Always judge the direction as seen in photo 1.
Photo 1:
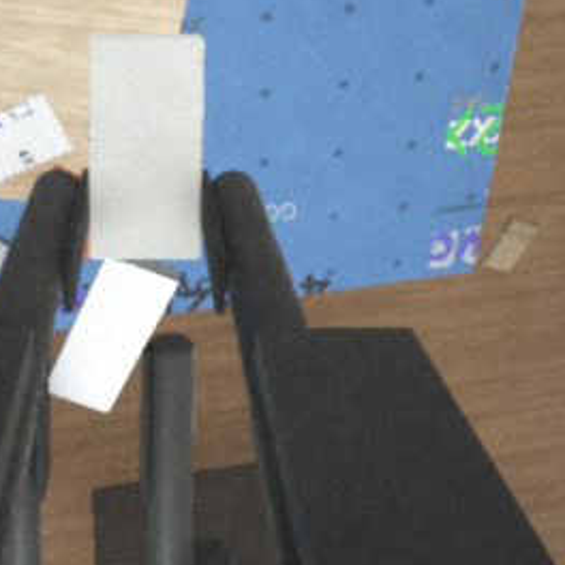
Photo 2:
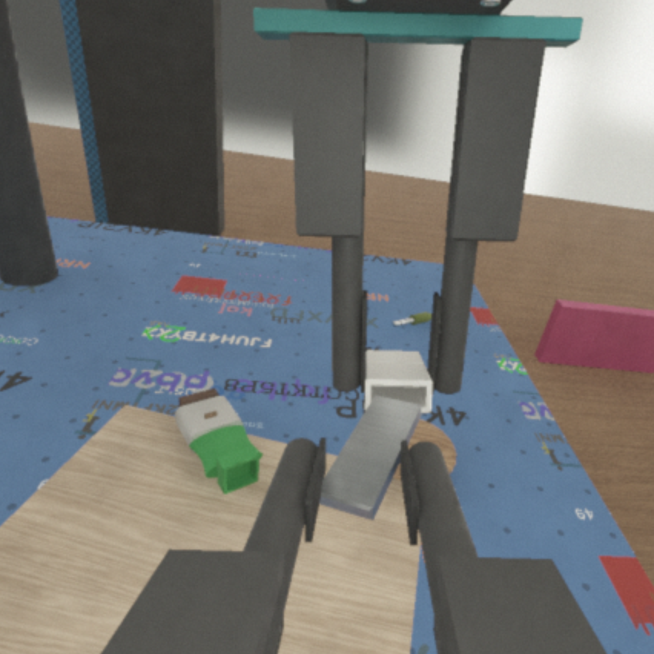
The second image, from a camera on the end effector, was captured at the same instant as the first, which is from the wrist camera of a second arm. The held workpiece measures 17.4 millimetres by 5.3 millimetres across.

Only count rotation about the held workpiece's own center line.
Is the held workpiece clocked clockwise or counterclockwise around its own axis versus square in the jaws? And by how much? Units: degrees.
Clockwise, 4°
